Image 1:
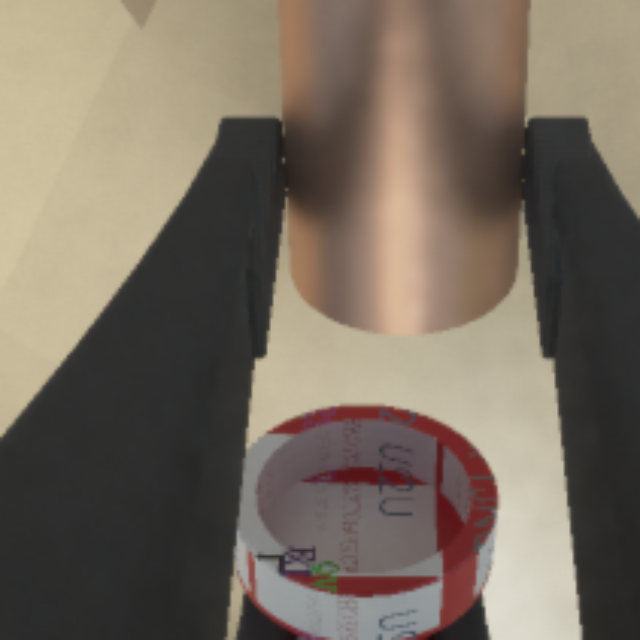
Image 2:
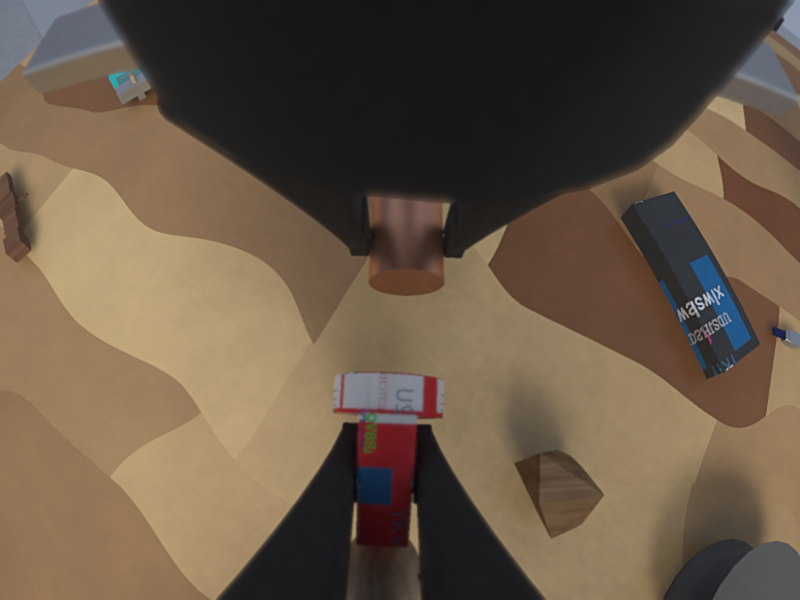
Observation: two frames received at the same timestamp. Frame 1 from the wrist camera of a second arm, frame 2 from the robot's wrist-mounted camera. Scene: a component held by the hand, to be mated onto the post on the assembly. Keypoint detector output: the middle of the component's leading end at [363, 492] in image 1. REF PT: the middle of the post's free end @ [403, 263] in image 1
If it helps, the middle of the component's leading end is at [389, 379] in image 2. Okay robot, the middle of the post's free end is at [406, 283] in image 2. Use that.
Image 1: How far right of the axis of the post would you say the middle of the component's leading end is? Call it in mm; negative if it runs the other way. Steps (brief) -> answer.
Leading end at [363, 492], post at [403, 263]
Gap along the axis ≈ 27.4 mm
Pushed straight on, it lands at [358, 291]
Its miss has a component of 45.5 px left
Scale that way ≈ 10.94 px/mm
Offset = 45.5 / 10.94 = 4.2 mm
So: -4.2

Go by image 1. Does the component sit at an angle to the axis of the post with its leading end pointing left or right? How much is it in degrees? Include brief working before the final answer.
Leading end at [363, 492]
20 mm back along its center line: [362, 604]
If it were straight, that would be at [366, 607]
The difference has a component of 4.3 px left
At about 9.08 px/mm, that's 4.3 / 9.08 = 0.5 mm
Its back end leans asin(0.5 / 20) = 1° that way, so its leading end points right
So: 1 degree right

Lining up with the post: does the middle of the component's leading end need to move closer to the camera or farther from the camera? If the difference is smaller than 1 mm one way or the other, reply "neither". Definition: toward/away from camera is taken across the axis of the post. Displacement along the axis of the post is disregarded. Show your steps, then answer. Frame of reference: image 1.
Image 1: leading end at [363, 492], post at [403, 263]
Image 2: leading end at [389, 379], post at [406, 283]
Let g be the gap along the axis, d the offset away from image 1's camera, and s the offset to the right in image 1
s ≈ -4.2 mm
In image 1 it looks 24.4 mm out along the axis: 0.79 g - 0.61 d - 0.01 s = 24.4
In image 2 it looks 24.1 mm out along the axis: 0.94 g + 0.35 d + 0.02 s = 24.1
Solving: g = 27.4 mm, d = -4.5 mm
So: Farther

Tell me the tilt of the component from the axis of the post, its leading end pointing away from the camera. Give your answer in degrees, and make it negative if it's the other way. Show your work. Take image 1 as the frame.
Leading end at [363, 492]
20 mm back along its center line: [362, 604]
If it were straight, that would be at [366, 607]
The difference has a component of 3.4 px farther from the camera
At about 6.66 px/mm, that's 3.4 / 6.66 = 0.5 mm
Its back end leans asin(0.5 / 20) = 1° that way, so its leading end points closer to the camera
So: -1
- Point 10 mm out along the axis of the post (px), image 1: [403, 343]
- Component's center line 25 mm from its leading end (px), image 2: [385, 478]
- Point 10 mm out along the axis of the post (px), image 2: [406, 318]
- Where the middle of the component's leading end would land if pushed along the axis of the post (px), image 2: [391, 277]
